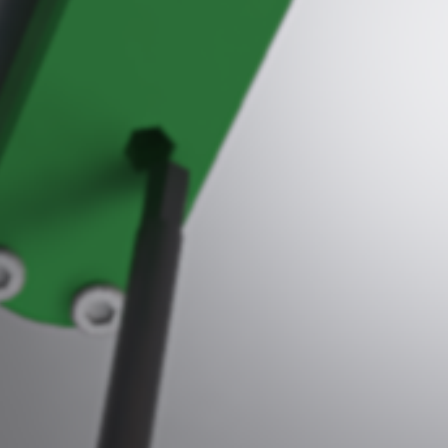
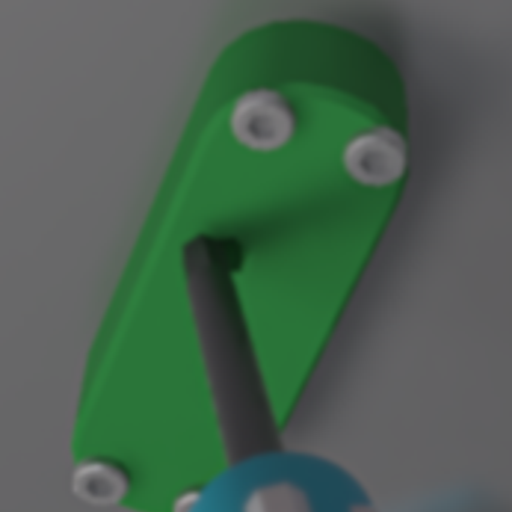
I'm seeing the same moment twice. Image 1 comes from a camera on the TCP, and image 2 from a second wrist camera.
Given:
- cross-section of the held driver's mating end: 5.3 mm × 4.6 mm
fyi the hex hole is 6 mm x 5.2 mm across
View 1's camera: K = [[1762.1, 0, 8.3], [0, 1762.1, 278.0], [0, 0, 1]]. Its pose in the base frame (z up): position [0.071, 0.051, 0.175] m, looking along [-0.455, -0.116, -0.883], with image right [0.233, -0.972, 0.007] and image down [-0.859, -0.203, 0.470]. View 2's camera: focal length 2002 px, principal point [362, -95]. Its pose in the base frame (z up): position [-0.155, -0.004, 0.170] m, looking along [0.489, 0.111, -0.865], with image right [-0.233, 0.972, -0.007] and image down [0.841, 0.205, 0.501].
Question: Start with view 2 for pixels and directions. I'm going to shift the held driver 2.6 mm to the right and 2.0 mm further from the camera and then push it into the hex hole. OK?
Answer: No. Tilt the held driver's rear end 8 degrees to the left and 19 degrees further from the camera, pivoting on its tip. Turn it 21 degrees clockwise, as seen from its rear end. Then make that move, and guide it straight in.
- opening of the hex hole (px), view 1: [148, 149]
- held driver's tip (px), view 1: [169, 175]
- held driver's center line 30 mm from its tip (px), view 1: [136, 372]
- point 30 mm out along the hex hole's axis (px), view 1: [172, 272]
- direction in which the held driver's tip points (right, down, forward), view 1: [0.18, -0.71, 0.68]
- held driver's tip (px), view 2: [202, 253]
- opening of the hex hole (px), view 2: [224, 257]
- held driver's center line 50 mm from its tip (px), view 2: [257, 460]
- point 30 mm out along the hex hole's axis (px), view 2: [204, 448]
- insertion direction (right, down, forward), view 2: [0.01, -0.50, 0.87]
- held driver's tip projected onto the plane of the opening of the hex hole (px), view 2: [203, 242]
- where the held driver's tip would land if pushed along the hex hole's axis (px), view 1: [168, 167]
